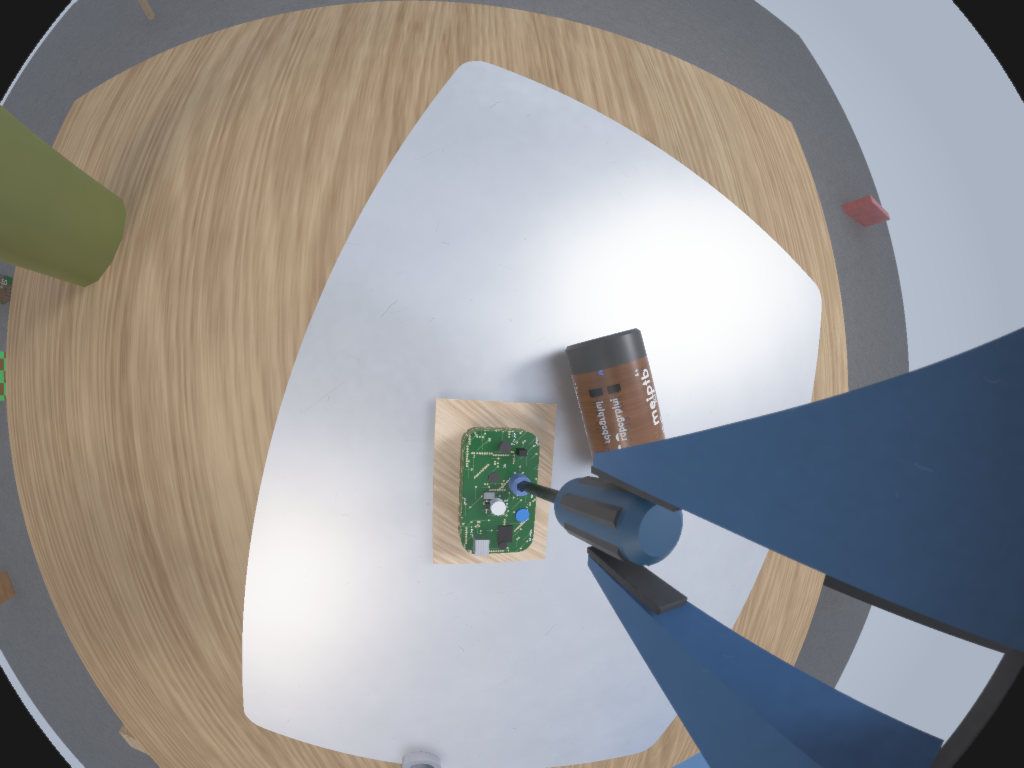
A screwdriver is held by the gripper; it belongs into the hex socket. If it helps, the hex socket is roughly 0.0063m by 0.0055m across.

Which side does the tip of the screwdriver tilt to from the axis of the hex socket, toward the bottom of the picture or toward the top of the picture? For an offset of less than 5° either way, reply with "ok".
down

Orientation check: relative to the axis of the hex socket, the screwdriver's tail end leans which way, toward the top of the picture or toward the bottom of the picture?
up

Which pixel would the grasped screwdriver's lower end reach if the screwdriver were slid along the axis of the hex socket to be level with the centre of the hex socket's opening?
(522, 484)

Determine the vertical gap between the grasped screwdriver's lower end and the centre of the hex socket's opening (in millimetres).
3

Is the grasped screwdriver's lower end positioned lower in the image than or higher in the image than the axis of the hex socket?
higher

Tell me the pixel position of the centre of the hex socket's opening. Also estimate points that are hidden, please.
(522, 486)

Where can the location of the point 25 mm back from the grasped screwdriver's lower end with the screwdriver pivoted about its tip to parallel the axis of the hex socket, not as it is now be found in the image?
(539, 500)

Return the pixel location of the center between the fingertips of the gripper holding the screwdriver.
(601, 509)

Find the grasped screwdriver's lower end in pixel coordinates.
(523, 485)

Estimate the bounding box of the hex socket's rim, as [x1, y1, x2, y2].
[516, 481, 527, 492]

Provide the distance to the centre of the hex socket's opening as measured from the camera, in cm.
19.1 cm

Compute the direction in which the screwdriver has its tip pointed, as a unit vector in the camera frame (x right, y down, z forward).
[-0.25, 0.16, 0.95]

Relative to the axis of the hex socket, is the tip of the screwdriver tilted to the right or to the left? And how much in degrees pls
0°
